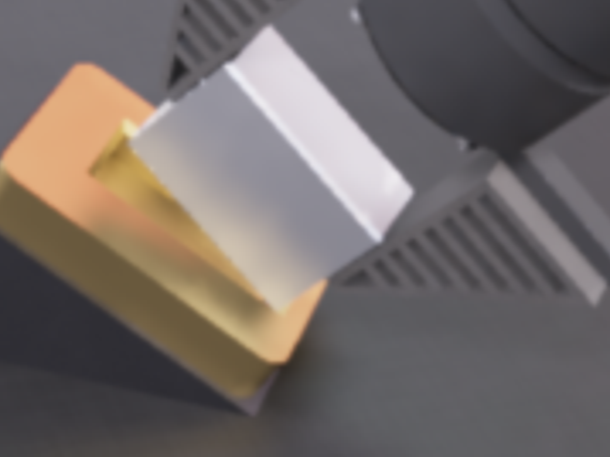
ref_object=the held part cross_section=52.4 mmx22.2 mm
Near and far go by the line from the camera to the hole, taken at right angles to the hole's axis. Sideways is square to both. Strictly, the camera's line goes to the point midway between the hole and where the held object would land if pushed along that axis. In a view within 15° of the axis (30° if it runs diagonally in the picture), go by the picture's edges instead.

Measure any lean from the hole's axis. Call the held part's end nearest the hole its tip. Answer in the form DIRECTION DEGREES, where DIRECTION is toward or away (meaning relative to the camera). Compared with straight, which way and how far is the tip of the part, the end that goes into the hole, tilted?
away 5
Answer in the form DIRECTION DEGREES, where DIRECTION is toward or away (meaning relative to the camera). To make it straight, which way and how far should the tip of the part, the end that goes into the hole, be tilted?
toward 5
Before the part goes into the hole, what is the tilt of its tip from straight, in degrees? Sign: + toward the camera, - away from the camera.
-5°
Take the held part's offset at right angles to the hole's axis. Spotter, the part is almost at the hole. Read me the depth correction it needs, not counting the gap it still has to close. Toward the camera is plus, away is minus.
-7.3 mm
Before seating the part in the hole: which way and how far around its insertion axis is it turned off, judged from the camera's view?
clockwise 5°
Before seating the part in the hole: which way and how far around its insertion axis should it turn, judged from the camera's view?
counterclockwise 5°
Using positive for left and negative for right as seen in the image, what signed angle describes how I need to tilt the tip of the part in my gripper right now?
-12°
